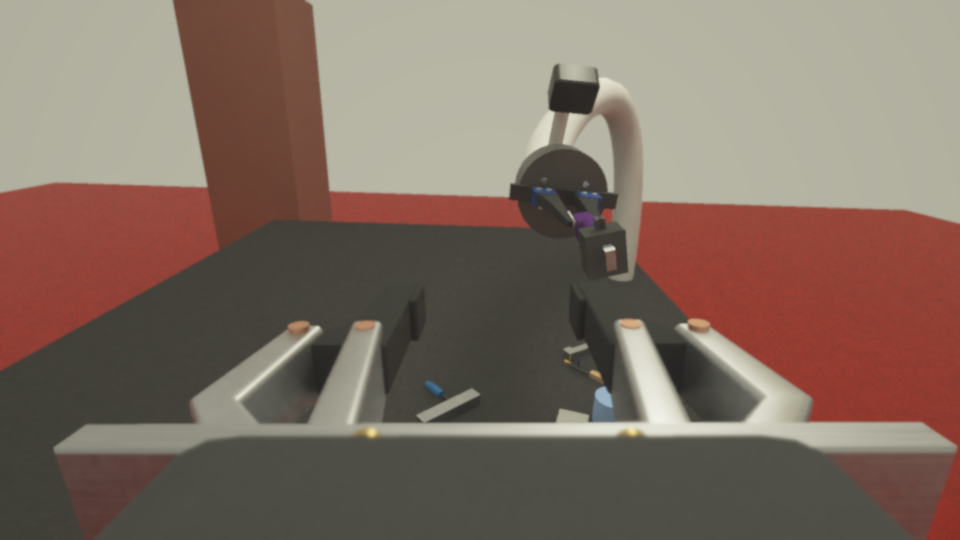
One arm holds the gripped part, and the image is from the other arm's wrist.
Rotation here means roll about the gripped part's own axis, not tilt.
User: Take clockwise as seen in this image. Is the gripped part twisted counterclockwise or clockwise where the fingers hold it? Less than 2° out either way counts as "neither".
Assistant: counterclockwise
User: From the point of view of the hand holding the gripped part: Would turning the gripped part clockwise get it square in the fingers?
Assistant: no
